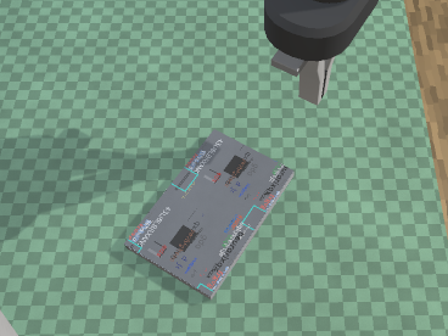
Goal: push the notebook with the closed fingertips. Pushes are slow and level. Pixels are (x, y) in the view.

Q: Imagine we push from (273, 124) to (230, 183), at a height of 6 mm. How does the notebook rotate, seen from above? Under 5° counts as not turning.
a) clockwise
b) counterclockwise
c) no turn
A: c
